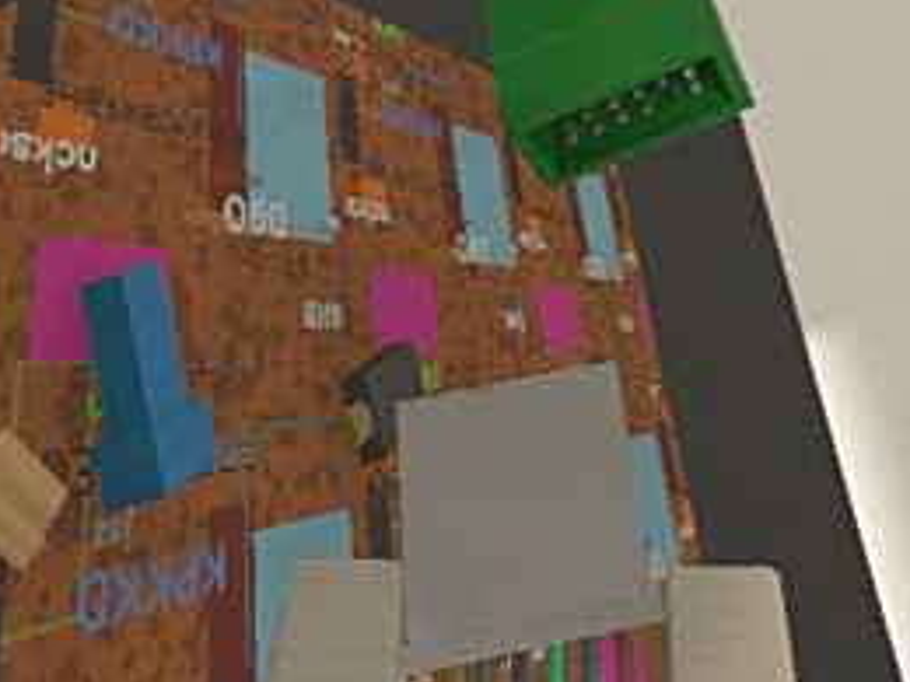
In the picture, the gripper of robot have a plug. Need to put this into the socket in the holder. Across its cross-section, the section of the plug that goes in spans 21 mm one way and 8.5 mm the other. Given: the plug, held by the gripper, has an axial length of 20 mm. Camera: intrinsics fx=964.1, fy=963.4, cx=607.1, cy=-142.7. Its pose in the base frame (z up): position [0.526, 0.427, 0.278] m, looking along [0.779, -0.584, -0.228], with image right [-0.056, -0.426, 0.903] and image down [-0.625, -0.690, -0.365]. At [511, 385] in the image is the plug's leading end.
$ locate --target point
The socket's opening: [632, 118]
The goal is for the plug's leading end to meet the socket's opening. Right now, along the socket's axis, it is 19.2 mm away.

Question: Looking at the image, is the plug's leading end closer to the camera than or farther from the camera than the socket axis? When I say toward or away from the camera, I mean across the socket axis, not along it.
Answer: farther
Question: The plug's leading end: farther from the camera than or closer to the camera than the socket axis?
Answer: farther
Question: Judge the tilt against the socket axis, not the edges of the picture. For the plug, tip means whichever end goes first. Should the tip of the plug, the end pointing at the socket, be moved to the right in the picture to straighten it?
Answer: No
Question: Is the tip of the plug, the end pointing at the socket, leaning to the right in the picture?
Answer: Yes
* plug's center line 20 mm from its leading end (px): [537, 640]
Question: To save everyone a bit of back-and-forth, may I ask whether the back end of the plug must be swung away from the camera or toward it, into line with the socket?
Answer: Toward
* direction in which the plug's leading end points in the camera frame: [-0.17, -0.83, 0.54]
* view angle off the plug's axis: 84.8 degrees
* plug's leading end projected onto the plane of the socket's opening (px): [494, 217]
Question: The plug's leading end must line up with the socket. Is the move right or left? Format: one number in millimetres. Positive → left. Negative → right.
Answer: -17.2
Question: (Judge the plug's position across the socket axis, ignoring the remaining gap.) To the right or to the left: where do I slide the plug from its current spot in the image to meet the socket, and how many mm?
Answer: To the right, 17.2 mm
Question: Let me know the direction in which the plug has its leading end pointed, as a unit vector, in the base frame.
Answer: [0.94, 0.33, 0.03]
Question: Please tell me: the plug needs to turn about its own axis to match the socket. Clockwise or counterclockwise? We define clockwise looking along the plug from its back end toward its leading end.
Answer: counterclockwise
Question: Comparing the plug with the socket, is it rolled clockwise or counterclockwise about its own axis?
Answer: clockwise
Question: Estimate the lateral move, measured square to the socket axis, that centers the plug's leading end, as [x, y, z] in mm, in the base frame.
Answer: [2.9, 5.3, 20.2]
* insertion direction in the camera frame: [-0.18, -0.57, 0.80]
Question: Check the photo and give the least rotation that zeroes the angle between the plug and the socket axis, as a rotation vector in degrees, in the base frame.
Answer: [-3, 9, -19]
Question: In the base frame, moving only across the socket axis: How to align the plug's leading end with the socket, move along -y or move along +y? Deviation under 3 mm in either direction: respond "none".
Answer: +y
